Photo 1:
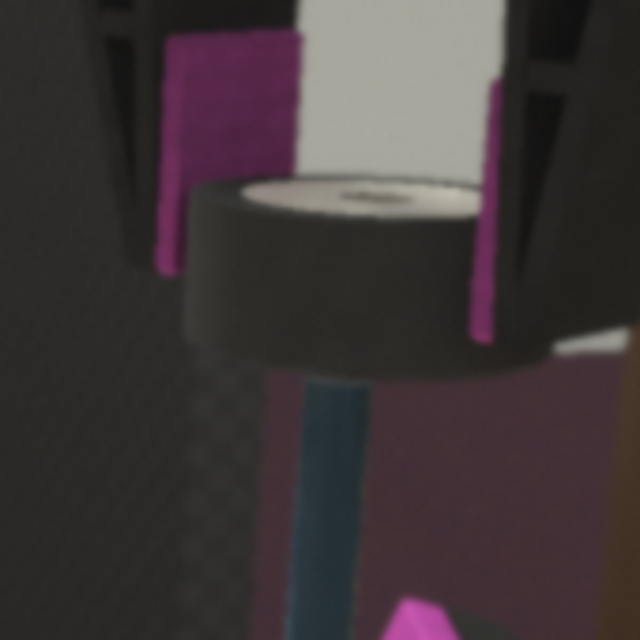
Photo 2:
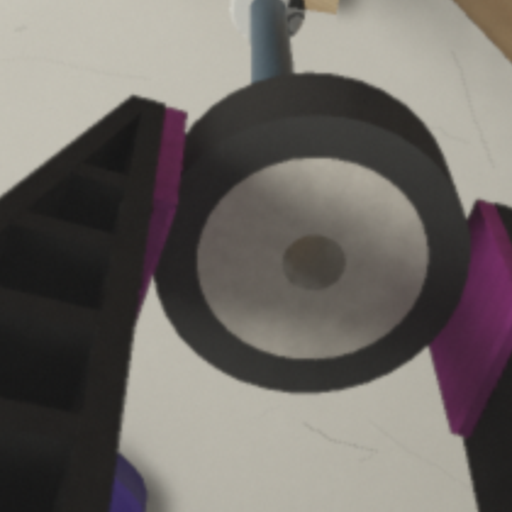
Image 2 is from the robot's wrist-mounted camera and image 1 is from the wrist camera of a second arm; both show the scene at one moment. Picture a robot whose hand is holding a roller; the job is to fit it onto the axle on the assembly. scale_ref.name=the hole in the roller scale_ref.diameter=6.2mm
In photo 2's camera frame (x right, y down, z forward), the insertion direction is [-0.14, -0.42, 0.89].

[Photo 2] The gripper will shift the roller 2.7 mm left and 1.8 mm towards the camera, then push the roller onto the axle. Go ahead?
Yes. It's already straight, so go ahead.
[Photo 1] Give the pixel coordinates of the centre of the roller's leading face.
x=367, y=346
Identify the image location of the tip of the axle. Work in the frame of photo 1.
x=339, y=379
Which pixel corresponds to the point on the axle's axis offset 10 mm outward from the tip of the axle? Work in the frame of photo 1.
x=347, y=263
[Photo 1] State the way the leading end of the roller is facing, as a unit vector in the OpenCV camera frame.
[-0.03, 0.97, 0.24]
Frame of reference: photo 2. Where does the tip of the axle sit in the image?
x=281, y=178
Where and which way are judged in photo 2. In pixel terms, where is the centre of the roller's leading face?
x=309, y=205
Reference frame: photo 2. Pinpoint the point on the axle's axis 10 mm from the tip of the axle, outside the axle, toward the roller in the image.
x=285, y=221
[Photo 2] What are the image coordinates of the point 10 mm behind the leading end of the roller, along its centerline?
x=313, y=250
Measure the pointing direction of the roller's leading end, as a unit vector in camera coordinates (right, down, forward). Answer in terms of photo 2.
[-0.12, -0.42, 0.90]
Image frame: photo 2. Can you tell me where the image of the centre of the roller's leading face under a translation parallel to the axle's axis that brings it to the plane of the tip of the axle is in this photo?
x=307, y=191
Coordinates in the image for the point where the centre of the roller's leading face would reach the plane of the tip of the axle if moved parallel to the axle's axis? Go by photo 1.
x=364, y=387
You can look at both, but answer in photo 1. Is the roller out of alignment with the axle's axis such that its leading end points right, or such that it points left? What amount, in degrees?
1 degree right
